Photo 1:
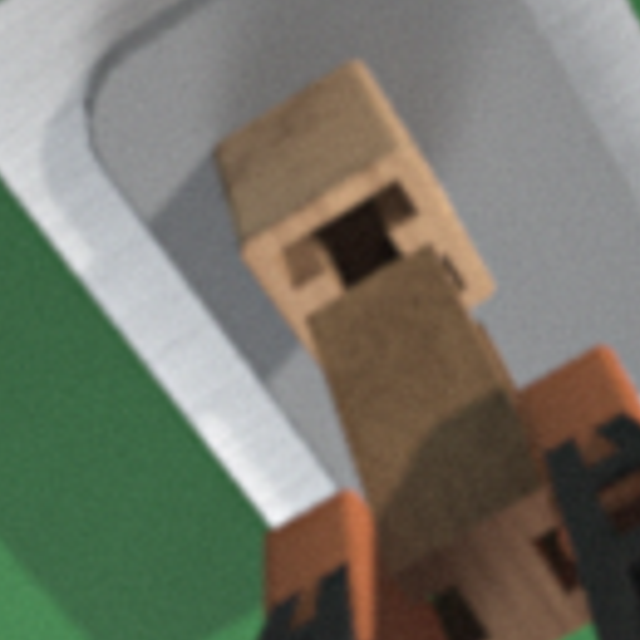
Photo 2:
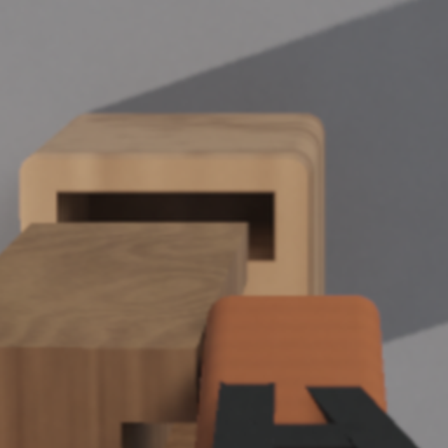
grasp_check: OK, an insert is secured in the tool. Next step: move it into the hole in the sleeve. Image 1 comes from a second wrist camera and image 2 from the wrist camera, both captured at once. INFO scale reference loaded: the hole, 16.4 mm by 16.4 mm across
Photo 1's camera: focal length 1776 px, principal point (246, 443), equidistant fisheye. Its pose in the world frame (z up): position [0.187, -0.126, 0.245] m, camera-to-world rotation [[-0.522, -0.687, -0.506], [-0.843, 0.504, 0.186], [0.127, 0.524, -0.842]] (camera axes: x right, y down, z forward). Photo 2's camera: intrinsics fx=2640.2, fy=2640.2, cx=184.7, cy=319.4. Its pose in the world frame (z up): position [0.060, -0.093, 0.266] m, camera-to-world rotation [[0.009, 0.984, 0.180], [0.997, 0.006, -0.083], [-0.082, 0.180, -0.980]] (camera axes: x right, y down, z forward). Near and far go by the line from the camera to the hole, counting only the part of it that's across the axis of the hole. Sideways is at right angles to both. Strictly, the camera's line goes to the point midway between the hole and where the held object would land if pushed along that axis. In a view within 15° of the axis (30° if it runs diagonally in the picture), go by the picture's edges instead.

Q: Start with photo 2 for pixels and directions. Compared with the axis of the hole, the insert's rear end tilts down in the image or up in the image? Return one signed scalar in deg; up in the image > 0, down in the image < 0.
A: 0
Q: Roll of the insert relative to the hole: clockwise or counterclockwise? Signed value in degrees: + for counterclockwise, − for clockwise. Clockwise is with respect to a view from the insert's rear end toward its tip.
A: 0
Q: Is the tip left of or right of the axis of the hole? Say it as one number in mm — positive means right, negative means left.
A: -0.6
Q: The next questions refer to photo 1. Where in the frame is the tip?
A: (402, 332)
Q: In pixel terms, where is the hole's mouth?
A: (370, 271)
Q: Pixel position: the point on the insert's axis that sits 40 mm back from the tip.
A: (496, 554)
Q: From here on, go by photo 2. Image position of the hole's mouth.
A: (166, 299)
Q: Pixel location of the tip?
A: (139, 330)
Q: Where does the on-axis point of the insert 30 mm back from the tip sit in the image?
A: (89, 424)
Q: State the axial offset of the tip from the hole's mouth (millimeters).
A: 14.3 mm
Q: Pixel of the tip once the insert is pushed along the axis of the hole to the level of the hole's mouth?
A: (158, 295)
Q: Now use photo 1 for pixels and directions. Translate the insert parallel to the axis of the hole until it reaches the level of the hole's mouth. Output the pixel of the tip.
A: (376, 271)
